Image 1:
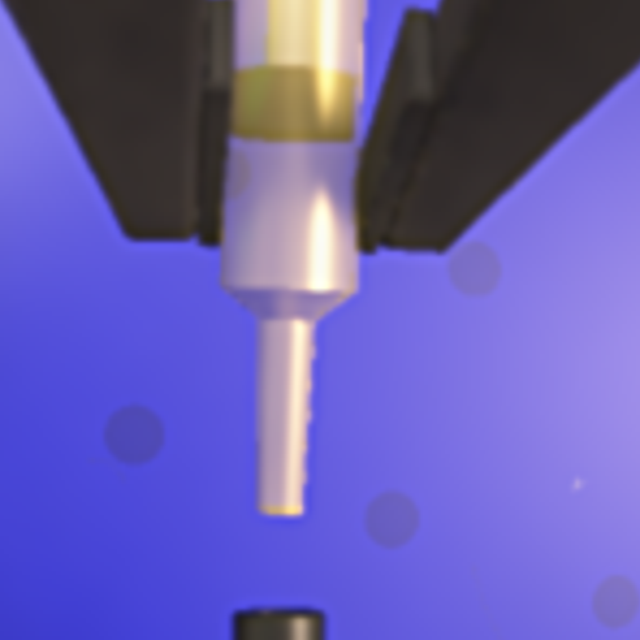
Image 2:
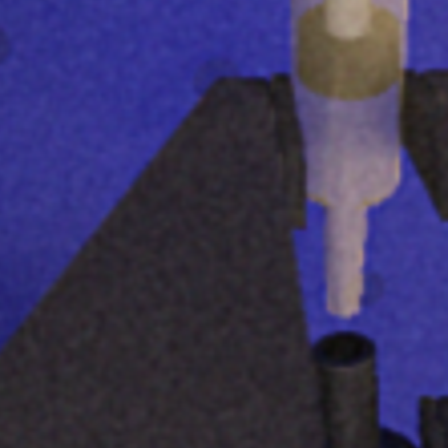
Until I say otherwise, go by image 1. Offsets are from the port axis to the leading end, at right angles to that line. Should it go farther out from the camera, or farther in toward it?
Farther out from the camera, 4 mm.

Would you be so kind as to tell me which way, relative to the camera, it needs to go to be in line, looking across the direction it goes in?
Away from the camera

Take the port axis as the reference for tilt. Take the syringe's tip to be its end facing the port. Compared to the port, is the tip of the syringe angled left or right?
Left.

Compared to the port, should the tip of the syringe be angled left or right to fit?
Right.

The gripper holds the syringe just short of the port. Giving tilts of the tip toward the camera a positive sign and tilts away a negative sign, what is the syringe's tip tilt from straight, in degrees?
-9°

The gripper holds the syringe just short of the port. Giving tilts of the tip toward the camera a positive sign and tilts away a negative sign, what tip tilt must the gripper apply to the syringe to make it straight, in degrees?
+9°
